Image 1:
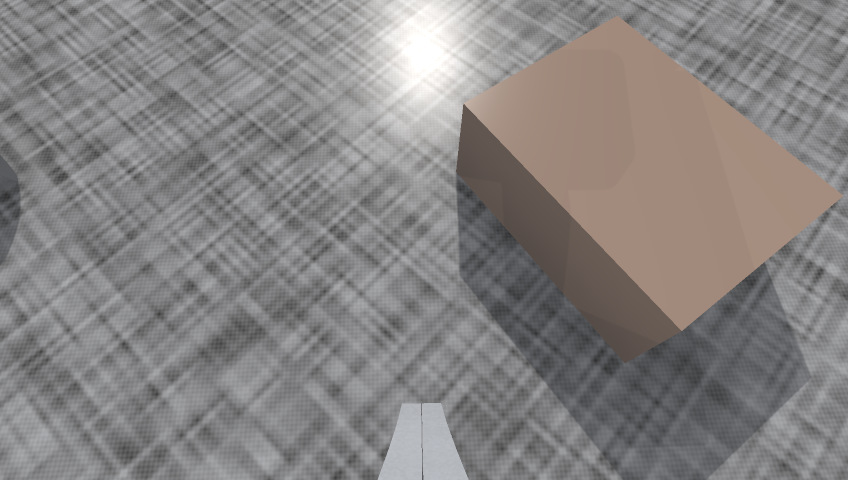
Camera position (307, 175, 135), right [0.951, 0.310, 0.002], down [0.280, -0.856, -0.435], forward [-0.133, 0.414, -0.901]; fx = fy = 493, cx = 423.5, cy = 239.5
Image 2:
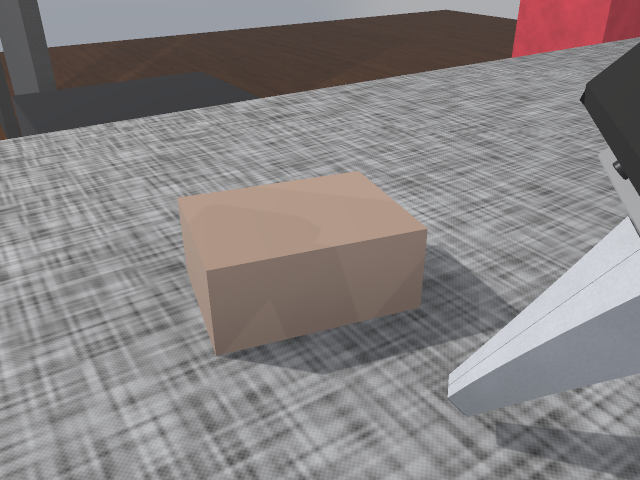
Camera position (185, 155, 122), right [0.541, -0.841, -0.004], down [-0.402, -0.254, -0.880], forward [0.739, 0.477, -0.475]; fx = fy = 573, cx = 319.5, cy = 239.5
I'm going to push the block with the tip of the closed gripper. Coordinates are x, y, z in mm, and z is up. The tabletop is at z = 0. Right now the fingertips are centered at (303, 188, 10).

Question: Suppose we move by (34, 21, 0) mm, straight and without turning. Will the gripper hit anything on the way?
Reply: No.

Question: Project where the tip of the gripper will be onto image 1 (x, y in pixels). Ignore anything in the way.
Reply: (577, 372)
